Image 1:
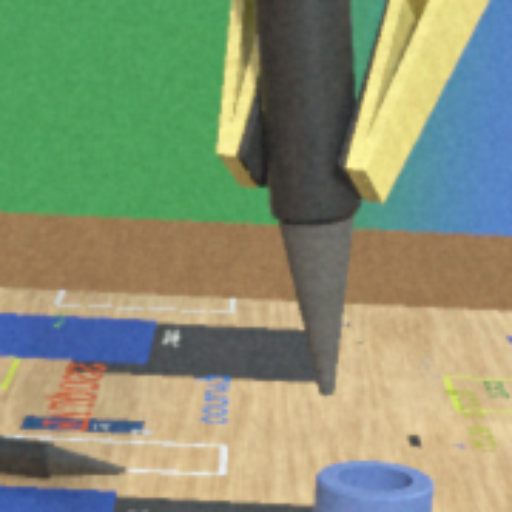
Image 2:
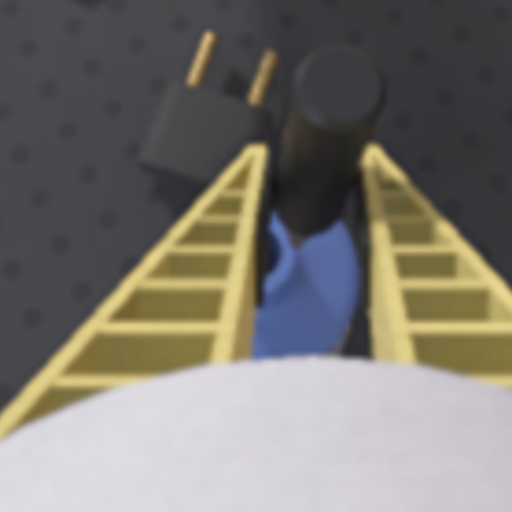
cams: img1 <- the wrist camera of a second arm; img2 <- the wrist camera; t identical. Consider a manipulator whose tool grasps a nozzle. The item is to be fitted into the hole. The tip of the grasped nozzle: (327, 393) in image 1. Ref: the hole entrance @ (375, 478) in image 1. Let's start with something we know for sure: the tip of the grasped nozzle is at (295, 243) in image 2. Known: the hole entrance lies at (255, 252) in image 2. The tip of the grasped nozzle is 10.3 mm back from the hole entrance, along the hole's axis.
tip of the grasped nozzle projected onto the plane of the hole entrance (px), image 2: (296, 254)
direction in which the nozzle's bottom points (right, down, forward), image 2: [-0.10, 0.47, 0.88]
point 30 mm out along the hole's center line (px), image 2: (245, 219)

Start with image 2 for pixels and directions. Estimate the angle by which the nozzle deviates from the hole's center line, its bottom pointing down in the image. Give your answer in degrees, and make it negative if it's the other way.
5

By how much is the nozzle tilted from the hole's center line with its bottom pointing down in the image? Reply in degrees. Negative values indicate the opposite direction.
5

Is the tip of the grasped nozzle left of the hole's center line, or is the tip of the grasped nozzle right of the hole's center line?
right

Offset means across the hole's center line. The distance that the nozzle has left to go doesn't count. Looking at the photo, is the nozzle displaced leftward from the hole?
No

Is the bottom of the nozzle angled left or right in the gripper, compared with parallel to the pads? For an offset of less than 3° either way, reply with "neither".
left
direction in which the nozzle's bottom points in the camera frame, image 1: [0.09, 0.91, 0.41]
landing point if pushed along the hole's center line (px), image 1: (322, 467)
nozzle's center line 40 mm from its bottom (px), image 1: (307, 85)

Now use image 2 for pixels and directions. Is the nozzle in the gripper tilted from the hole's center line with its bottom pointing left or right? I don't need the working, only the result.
left

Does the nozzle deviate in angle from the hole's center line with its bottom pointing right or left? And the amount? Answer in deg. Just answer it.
left, 6°

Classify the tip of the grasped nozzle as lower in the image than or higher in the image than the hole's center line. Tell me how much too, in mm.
lower, 0.3 mm
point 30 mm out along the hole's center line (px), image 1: (392, 253)

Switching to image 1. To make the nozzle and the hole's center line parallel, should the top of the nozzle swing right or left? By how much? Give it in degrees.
right, 7°
